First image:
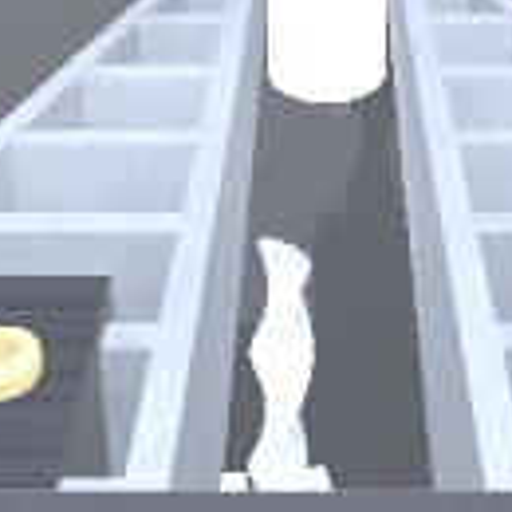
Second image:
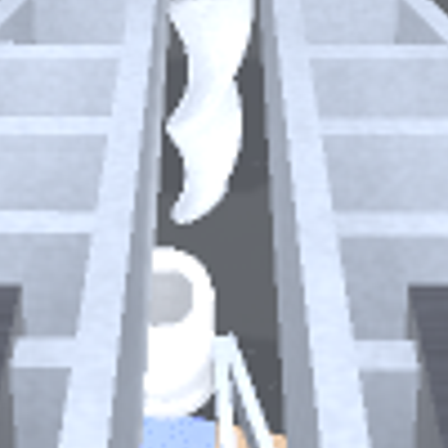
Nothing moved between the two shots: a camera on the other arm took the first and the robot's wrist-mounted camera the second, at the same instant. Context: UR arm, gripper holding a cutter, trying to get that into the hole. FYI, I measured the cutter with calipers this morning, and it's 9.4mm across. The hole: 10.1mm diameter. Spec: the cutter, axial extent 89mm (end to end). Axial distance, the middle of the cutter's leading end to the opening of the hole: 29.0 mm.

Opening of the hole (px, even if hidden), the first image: [326, 73]
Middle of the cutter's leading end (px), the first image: [284, 254]
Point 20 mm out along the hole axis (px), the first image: [326, 197]
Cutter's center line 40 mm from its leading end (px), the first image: [278, 458]
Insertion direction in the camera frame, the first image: [0.00, -0.90, -0.44]
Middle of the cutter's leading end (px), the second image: [199, 199]
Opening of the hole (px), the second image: [162, 293]
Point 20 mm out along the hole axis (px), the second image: [157, 228]
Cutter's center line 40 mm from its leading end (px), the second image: [209, 19]
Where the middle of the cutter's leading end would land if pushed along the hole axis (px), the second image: [201, 296]
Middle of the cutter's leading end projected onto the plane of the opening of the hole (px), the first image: [281, 76]
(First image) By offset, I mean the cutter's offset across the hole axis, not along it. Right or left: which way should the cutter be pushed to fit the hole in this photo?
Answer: It should be pushed to the right.
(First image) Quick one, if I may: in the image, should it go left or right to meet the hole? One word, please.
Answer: right
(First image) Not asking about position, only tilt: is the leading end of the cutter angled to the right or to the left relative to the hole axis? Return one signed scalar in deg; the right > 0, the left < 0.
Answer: 2.0
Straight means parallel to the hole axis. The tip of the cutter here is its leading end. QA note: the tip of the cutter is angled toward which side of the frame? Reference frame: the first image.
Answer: Right
